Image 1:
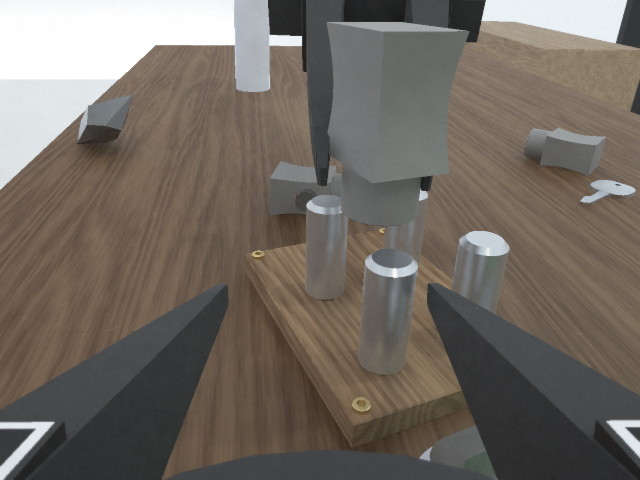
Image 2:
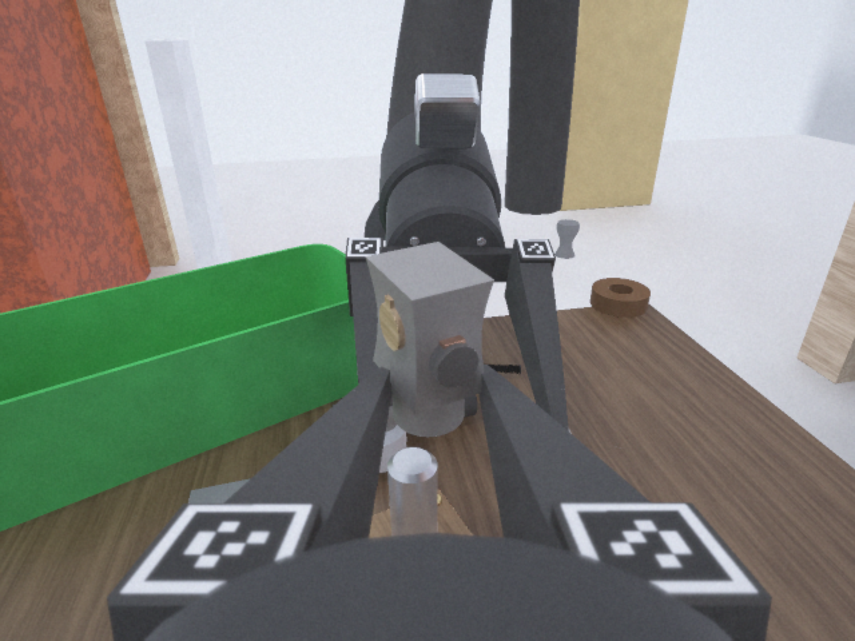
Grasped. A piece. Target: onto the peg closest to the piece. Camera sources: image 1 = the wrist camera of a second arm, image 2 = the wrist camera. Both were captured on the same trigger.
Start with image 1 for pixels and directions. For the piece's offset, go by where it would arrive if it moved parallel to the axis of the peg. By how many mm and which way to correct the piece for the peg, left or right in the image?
5 mm right
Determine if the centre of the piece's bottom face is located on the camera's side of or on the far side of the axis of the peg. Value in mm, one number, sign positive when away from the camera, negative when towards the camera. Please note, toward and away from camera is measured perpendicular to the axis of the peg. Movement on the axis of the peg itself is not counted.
-3
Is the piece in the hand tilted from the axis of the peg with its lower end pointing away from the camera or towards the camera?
Towards
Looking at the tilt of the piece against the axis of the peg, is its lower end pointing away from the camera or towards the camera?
Towards
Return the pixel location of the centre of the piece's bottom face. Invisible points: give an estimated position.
(378, 210)
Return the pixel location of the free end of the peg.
(391, 258)
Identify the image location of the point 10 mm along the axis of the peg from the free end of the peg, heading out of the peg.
(394, 230)
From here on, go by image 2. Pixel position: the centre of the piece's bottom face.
(428, 413)
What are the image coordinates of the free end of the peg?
(412, 460)
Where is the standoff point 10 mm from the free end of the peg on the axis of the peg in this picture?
(411, 437)
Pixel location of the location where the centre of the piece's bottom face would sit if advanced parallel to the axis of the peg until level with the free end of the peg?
(429, 454)
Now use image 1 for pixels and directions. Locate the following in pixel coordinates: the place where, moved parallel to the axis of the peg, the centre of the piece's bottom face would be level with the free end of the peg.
(374, 261)
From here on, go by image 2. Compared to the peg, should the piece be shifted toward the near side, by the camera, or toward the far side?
Toward the near side, 3 mm.
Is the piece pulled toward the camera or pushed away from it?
pushed
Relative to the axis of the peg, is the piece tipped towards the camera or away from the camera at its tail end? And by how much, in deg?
Towards, 1.6 degrees
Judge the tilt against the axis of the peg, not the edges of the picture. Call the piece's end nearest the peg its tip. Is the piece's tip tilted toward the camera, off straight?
No.
